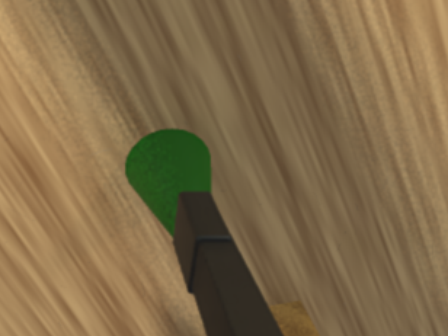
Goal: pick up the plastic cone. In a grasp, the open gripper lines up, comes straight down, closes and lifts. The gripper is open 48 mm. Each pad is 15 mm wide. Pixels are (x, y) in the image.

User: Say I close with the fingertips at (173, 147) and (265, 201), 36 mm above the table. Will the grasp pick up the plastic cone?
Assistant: No.
